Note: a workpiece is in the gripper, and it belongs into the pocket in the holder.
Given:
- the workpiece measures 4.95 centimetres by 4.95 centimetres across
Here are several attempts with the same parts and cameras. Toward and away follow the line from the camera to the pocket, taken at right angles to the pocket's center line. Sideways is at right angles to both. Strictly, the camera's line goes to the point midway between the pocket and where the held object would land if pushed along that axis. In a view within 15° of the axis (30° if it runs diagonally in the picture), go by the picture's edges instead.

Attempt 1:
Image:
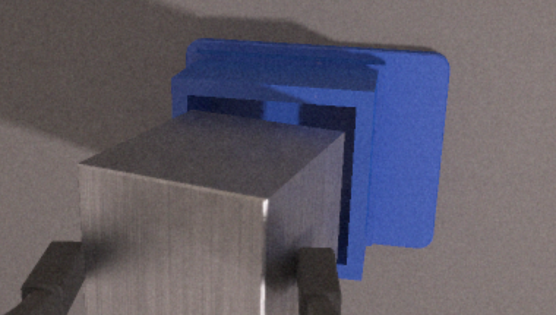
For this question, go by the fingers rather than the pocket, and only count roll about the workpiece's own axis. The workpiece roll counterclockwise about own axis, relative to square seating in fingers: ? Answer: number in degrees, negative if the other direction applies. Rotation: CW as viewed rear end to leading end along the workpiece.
-0.2

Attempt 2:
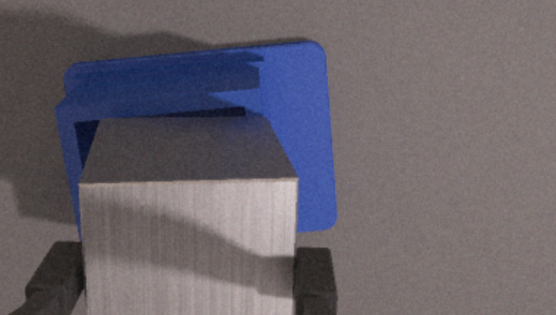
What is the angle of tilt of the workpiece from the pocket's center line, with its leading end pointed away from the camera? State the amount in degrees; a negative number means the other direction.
3.3
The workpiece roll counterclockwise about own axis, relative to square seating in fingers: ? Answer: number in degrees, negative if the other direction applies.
0.2

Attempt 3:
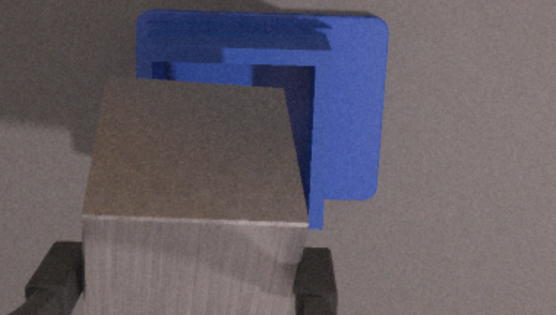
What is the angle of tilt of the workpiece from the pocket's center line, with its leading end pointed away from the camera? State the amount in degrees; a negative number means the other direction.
-16.2
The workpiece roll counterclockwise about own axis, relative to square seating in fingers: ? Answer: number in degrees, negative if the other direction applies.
-6.6

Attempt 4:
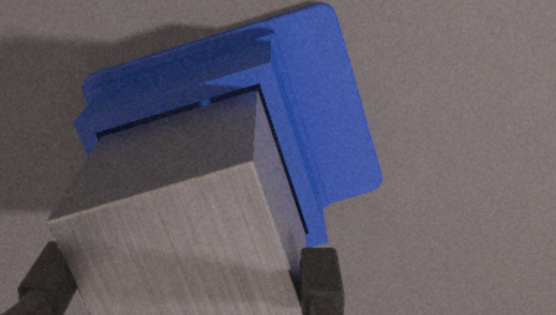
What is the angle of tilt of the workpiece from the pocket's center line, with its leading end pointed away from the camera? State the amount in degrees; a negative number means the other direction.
0.0
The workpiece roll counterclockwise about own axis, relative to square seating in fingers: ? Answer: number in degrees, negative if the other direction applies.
18.9

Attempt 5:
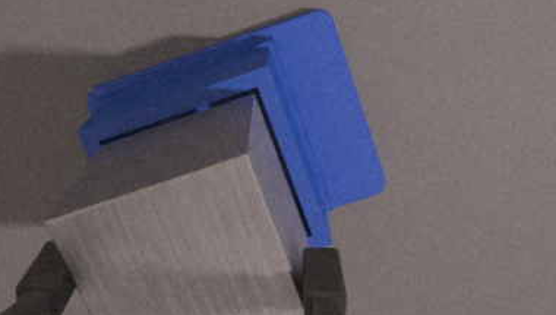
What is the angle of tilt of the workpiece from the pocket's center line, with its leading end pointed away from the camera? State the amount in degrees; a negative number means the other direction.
0.5
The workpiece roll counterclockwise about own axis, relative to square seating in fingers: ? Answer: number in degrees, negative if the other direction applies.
20.9

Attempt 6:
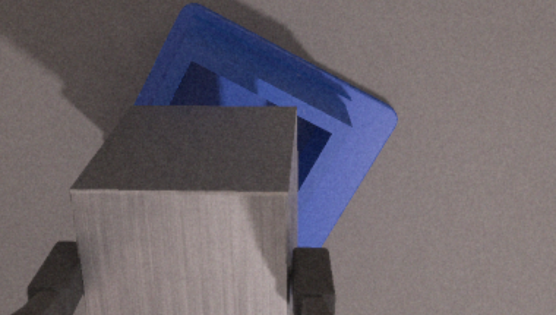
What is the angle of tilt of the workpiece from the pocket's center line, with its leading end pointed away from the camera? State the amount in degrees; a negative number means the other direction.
-4.5
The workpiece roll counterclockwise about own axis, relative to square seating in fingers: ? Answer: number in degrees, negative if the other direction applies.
2.6

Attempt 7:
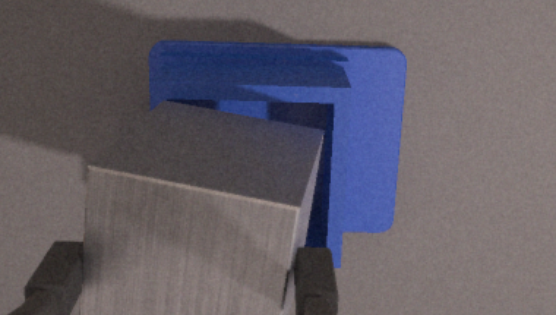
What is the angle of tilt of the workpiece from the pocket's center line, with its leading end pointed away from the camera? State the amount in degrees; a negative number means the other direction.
-1.3
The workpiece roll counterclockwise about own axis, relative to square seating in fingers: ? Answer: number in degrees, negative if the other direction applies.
-6.5

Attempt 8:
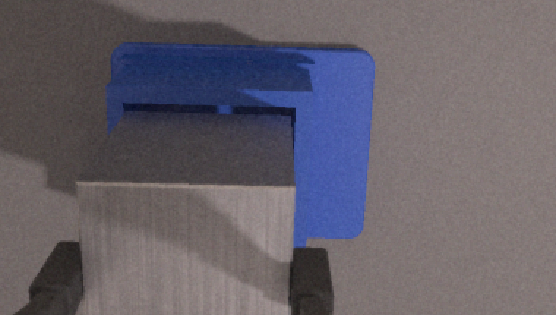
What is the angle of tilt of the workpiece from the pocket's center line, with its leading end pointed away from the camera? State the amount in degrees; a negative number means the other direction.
0.0
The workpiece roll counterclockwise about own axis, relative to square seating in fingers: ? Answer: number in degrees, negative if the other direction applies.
0.0
